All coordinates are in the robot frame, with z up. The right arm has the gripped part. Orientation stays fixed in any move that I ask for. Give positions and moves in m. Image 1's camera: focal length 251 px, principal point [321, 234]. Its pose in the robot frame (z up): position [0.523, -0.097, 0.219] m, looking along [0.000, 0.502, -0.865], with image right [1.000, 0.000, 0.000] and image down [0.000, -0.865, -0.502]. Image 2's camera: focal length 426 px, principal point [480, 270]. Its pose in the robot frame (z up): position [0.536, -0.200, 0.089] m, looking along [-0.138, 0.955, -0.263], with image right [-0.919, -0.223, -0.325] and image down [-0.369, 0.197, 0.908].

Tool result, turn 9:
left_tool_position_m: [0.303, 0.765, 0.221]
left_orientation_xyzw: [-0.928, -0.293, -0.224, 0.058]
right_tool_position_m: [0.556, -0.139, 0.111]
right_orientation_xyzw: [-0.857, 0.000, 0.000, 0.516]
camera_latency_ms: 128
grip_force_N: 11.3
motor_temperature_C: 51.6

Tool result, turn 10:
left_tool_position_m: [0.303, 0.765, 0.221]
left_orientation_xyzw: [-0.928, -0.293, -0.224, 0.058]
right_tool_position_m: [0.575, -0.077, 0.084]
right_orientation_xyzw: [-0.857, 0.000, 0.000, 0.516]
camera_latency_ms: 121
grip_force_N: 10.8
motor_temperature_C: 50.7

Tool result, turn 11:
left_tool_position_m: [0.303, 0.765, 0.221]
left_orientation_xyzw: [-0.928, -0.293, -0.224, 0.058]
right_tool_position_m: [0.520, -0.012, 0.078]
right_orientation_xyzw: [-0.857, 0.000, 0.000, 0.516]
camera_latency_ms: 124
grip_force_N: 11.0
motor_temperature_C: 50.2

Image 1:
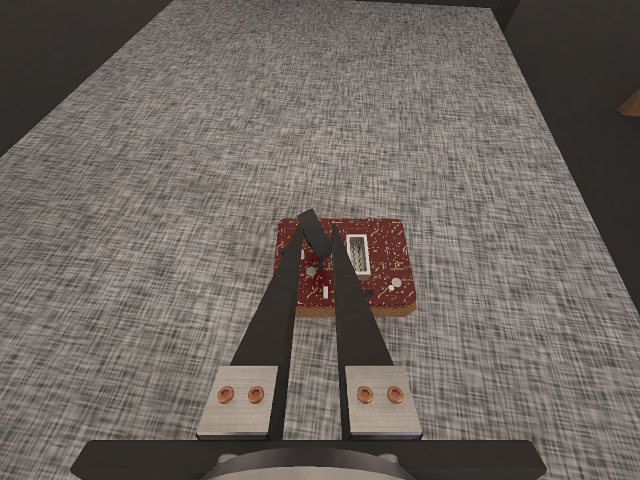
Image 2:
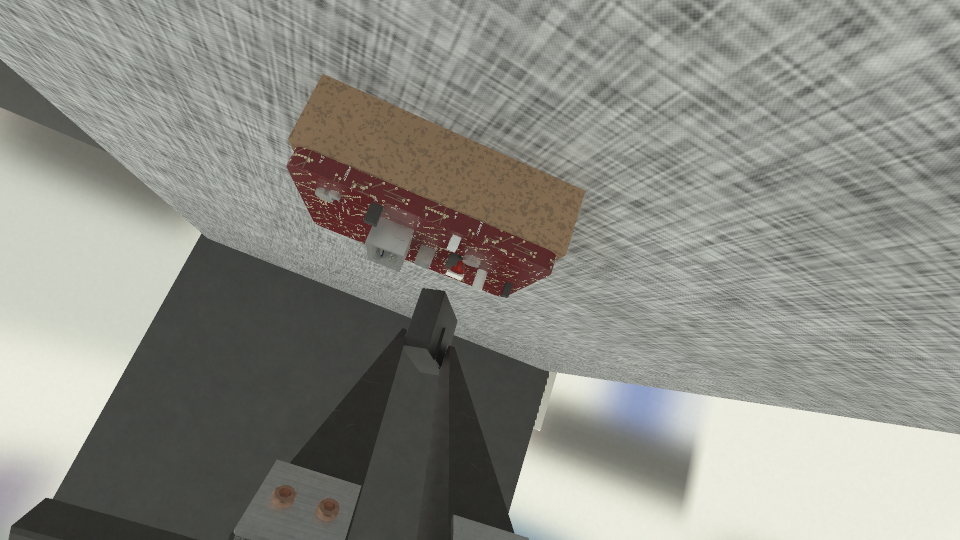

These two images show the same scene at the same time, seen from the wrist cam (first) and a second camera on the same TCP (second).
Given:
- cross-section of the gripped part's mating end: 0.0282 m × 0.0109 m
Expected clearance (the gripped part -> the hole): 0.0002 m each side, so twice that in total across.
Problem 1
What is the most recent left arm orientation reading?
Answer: [-0.928, -0.293, -0.224, 0.058]
